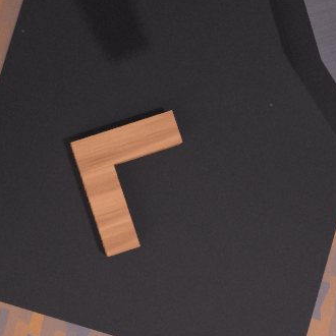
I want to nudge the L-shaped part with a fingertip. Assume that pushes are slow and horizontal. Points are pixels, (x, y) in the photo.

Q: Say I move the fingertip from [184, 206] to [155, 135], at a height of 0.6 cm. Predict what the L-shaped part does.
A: It slides, and turns counterclockwise by about 20° (seen from above).
